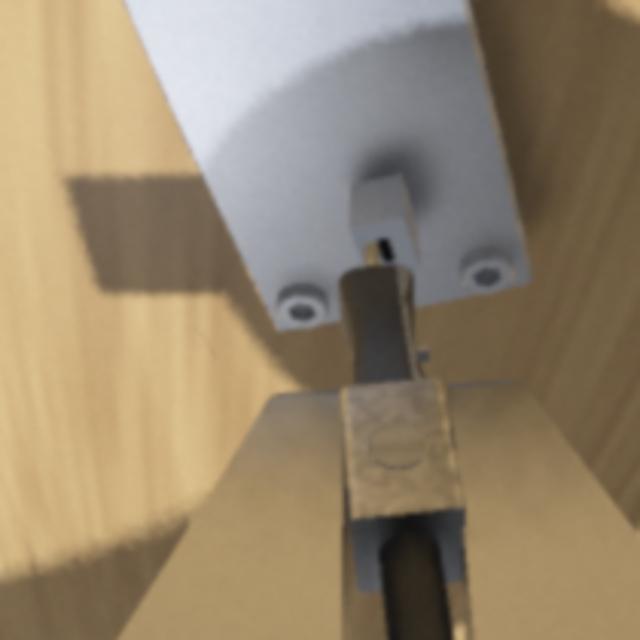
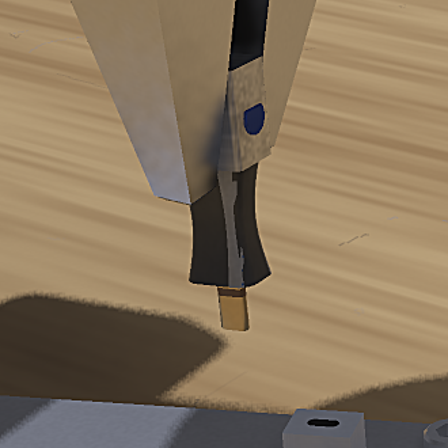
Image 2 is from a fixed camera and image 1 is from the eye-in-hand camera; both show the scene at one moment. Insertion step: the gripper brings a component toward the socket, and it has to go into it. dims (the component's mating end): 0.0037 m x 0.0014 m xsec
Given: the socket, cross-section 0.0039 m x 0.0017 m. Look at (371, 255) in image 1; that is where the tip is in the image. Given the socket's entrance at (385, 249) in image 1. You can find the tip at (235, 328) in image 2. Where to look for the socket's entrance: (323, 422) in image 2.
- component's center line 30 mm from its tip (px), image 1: (405, 519)
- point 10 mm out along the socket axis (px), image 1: (387, 315)
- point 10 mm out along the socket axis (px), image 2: (316, 349)
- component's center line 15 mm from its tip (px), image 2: (223, 209)
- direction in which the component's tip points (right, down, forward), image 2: [0.05, 0.95, 0.32]
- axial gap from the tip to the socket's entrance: 12 mm
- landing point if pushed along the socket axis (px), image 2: (244, 413)
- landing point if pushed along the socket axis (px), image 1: (370, 179)

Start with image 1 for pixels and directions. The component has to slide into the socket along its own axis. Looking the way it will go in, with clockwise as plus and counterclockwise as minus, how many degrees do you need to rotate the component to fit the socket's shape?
-12.2°

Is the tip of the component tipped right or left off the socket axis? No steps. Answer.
left

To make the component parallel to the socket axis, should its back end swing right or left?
left

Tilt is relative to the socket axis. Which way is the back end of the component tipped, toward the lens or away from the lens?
Toward the lens

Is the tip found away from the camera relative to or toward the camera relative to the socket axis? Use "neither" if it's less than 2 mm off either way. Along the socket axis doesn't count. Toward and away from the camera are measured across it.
toward

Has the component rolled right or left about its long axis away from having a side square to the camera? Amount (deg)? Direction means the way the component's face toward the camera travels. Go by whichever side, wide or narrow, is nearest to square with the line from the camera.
Hard to tell from this view: probably between 20.0° left and 10.0° right. I'd look again from closer, or from another side.

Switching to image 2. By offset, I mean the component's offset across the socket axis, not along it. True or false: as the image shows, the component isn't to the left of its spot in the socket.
False

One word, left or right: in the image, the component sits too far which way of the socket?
left
